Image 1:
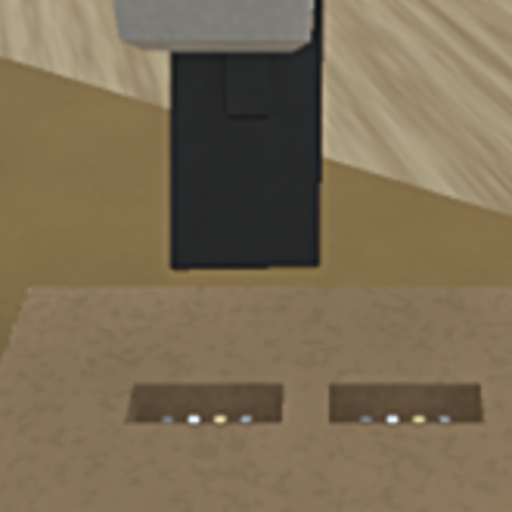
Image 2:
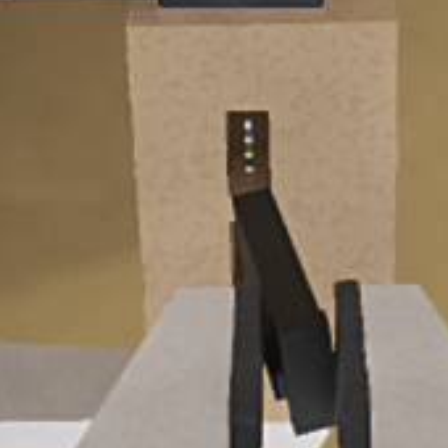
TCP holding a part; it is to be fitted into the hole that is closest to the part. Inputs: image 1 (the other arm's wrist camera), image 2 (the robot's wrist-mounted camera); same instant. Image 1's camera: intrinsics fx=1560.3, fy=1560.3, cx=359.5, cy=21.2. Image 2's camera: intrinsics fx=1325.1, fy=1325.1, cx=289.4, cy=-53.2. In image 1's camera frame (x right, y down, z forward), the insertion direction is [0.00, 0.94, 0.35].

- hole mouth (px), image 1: (206, 403)
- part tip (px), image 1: (244, 262)
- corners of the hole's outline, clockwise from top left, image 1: (133, 383), (284, 383), (281, 423), (124, 423)
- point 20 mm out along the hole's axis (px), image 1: (196, 165)
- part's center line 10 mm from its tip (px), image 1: (245, 129)
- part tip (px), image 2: (256, 230)
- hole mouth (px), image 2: (248, 153)
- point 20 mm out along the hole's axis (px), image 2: (243, 250)
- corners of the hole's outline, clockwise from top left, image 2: (224, 110), (269, 110), (271, 195), (228, 196)
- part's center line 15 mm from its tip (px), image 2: (287, 313)
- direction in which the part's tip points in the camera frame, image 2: [-0.23, -0.37, 0.90]
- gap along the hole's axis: 11.5 mm
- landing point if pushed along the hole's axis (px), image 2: (258, 176)
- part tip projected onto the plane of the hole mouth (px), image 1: (248, 394)

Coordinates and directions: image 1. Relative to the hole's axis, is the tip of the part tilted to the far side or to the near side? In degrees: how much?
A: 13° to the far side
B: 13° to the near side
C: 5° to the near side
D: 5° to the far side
B

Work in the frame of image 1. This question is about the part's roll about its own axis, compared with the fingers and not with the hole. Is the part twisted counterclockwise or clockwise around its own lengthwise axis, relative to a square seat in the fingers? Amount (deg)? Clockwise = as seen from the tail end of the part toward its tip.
7° counterclockwise

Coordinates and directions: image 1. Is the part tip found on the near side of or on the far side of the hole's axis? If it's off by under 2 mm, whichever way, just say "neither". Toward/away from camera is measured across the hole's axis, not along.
neither

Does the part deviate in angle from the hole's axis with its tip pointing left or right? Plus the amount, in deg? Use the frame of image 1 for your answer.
2° left

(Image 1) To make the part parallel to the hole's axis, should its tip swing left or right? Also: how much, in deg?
2° right

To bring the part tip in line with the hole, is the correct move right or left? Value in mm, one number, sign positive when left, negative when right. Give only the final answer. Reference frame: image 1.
3.2

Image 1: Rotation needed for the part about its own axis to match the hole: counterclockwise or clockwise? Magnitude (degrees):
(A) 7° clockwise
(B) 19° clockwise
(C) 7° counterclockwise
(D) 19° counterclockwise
A

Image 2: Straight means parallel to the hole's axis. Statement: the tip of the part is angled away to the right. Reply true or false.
false
